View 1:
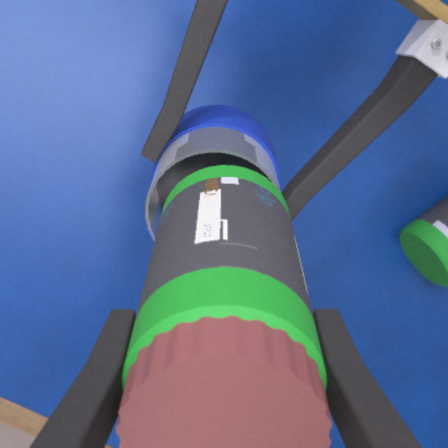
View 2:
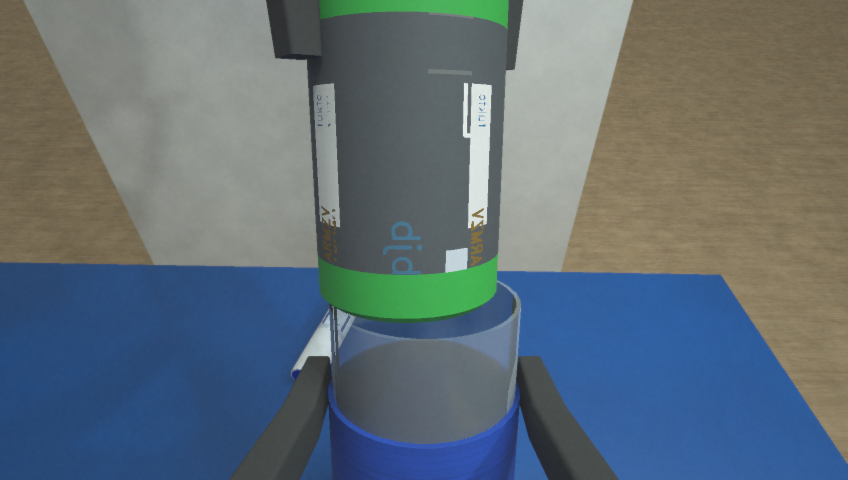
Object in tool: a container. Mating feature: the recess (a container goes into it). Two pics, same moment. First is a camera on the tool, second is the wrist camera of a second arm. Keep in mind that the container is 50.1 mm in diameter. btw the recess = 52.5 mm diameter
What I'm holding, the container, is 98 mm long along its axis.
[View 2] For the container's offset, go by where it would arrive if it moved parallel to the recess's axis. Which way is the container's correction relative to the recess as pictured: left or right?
Right
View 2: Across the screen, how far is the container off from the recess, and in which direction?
5 mm to the left
